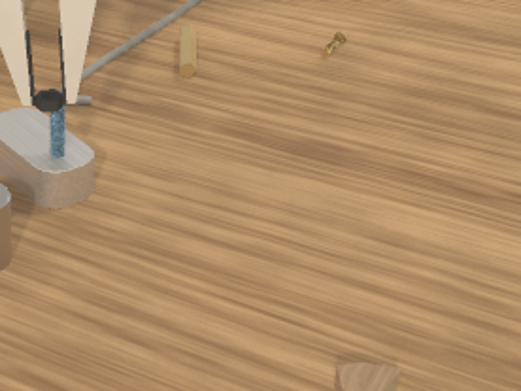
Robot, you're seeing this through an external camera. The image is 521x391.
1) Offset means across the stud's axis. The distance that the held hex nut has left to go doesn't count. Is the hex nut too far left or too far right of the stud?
left
